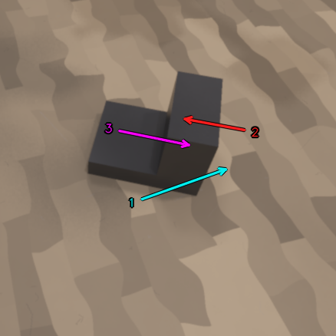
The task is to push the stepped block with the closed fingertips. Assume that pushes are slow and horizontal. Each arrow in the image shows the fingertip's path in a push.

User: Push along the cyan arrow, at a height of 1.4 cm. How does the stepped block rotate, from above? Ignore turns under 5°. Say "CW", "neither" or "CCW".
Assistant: CCW
